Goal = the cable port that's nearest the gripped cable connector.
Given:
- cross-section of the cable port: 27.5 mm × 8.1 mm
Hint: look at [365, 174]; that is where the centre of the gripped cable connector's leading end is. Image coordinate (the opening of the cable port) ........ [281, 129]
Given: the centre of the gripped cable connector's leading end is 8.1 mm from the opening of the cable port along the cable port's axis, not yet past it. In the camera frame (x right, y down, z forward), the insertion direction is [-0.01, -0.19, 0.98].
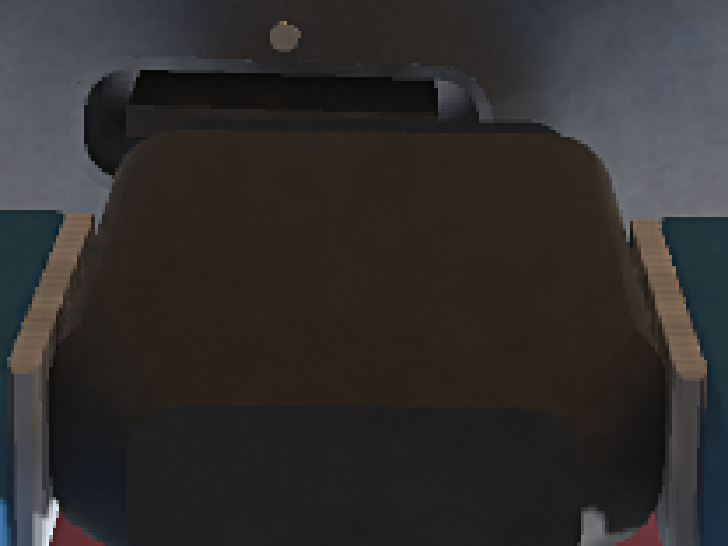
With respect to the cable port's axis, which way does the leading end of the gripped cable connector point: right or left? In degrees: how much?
0°
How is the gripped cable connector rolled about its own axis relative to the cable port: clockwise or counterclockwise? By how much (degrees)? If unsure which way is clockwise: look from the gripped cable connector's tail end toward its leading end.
1° counterclockwise
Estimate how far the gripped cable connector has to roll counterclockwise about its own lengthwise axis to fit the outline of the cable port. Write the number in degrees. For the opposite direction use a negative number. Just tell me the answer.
-1
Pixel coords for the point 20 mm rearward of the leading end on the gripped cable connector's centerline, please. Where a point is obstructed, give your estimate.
[361, 303]
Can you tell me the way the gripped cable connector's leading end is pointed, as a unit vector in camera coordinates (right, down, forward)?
[-0.01, -0.19, 0.98]
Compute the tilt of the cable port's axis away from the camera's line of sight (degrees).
20
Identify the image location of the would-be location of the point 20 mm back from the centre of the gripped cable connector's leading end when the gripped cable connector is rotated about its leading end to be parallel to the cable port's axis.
[361, 303]
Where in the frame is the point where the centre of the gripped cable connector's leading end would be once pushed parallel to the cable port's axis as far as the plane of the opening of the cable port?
[366, 131]
